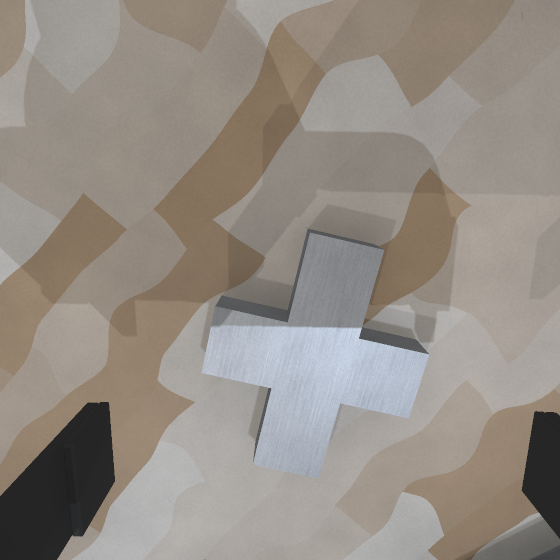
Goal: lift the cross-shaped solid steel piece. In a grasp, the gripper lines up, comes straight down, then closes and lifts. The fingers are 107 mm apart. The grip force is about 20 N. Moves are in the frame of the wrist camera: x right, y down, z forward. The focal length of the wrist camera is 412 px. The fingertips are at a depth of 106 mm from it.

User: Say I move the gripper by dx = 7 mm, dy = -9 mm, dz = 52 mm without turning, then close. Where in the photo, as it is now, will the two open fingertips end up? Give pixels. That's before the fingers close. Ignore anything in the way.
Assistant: [184, 365] and [463, 370]

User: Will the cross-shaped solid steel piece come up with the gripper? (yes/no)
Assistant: yes

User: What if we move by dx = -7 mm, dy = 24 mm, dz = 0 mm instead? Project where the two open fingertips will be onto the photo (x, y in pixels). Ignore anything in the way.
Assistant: [86, 532] and [500, 542]

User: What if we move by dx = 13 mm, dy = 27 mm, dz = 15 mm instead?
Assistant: [178, 513] and [540, 522]

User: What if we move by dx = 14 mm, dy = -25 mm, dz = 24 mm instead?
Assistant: [188, 335] and [527, 342]

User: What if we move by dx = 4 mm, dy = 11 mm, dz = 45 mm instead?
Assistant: [172, 424] and [463, 430]
